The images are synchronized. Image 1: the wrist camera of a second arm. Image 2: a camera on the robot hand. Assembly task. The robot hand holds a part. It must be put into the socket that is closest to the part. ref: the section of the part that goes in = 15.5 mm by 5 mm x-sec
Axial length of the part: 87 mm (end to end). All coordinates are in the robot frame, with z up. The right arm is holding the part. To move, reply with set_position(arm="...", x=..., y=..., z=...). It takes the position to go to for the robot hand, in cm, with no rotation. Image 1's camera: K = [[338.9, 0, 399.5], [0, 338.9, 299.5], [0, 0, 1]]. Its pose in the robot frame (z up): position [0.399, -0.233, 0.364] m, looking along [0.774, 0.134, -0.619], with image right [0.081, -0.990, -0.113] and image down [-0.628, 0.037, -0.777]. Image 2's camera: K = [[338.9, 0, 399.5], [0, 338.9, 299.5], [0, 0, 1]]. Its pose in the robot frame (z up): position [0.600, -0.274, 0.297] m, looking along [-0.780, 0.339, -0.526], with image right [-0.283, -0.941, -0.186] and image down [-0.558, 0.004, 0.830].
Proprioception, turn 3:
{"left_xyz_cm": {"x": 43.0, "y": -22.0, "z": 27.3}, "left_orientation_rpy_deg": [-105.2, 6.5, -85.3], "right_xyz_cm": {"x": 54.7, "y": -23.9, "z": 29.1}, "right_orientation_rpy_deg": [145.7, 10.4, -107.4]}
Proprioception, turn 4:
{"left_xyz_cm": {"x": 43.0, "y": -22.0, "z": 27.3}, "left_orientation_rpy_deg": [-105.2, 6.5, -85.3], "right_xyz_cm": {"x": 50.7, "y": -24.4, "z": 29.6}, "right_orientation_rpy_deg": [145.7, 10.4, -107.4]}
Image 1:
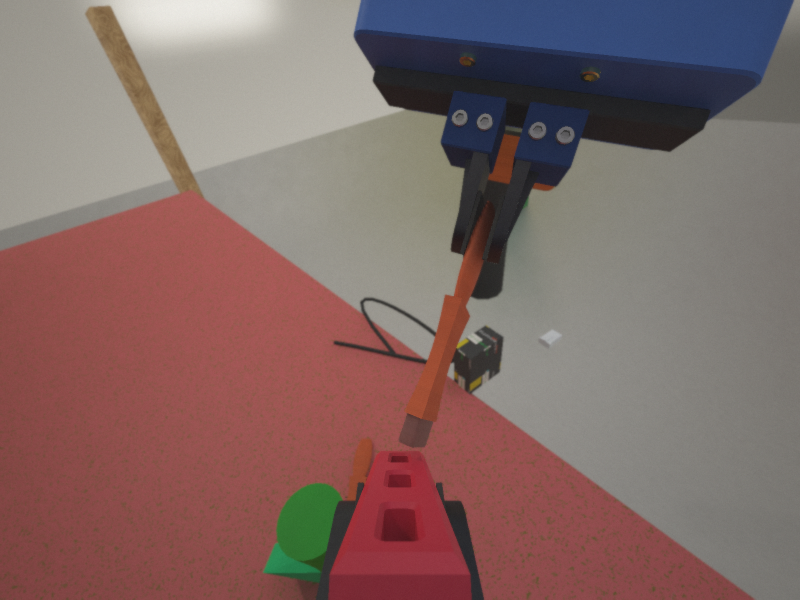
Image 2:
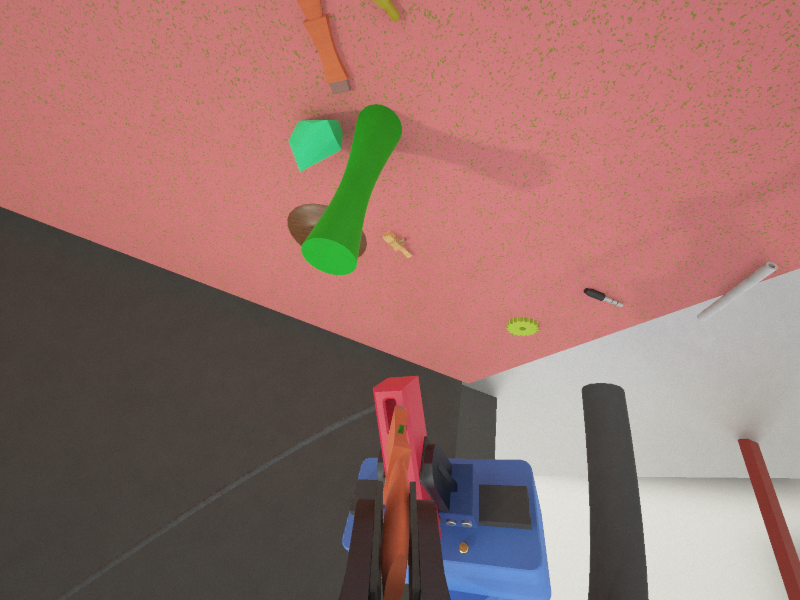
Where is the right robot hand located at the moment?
{"x": 50.7, "y": -24.4, "z": 29.6}

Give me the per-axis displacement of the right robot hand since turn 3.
{"x": -4.0, "y": -0.5, "z": 0.5}
